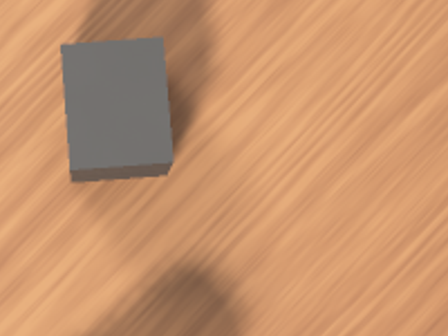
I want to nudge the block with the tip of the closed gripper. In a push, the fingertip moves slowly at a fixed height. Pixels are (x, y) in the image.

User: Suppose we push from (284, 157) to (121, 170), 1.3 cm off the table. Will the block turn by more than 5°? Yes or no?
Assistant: Yes
